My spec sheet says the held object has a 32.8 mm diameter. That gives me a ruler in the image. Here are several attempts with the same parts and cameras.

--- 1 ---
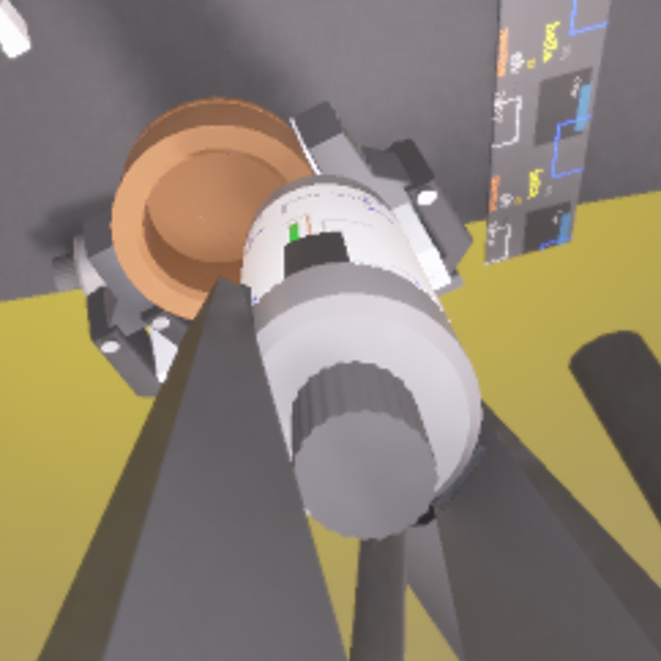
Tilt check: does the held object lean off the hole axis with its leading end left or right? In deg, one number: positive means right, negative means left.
3
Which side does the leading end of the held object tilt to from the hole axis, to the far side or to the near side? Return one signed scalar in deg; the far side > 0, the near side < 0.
8
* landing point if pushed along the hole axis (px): (317, 230)

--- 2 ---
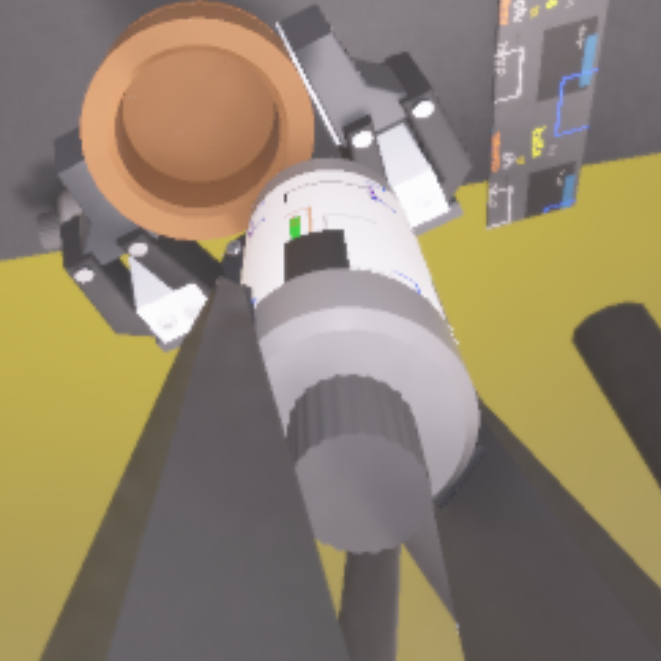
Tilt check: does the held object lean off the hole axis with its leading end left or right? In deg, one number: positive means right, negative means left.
5
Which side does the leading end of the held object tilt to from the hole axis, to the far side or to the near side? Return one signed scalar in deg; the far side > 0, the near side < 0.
3
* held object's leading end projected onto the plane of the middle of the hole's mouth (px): (325, 226)

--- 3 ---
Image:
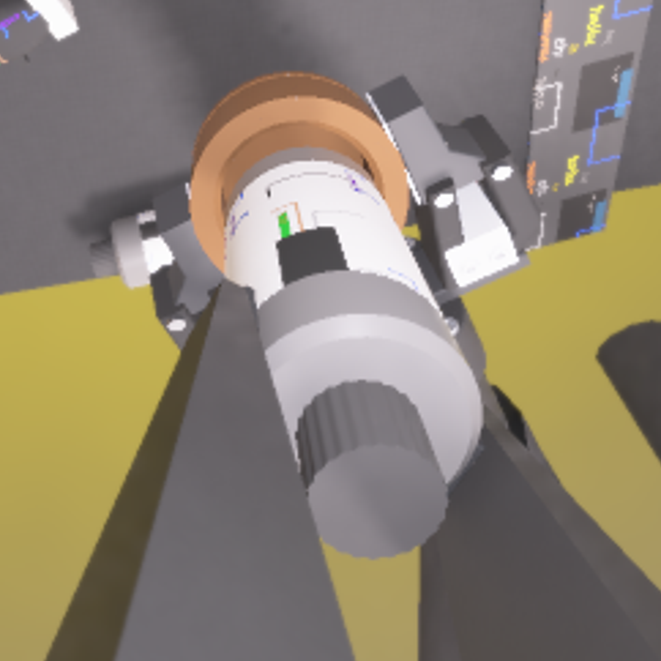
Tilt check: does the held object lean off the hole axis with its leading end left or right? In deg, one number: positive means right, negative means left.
0
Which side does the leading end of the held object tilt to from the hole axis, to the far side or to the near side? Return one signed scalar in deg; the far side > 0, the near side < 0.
0
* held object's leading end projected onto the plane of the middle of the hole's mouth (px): (298, 201)
